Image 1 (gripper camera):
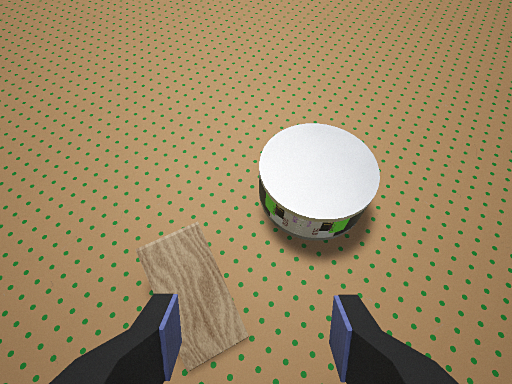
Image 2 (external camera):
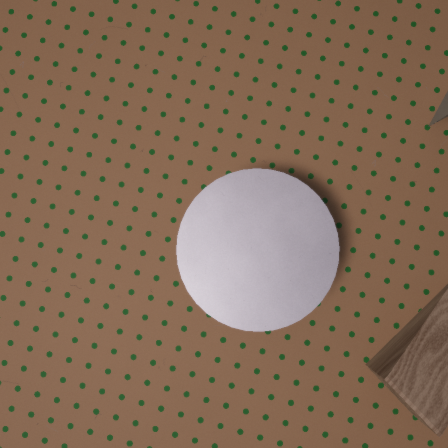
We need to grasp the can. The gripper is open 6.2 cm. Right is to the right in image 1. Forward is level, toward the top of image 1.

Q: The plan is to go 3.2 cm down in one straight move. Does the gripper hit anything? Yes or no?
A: No
